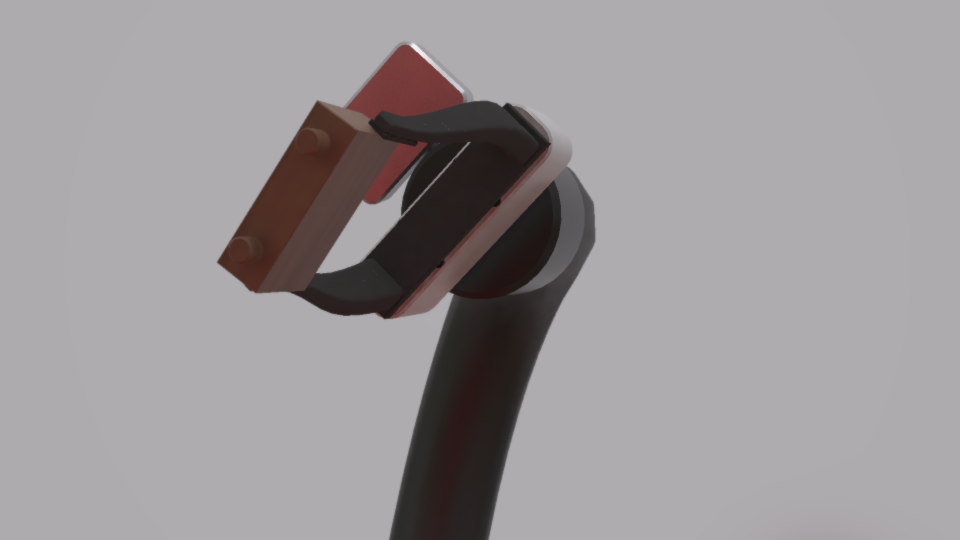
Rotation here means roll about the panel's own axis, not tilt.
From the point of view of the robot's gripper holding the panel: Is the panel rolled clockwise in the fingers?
Yes

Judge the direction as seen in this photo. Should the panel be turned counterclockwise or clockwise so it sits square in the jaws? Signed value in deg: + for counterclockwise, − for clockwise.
-9.4
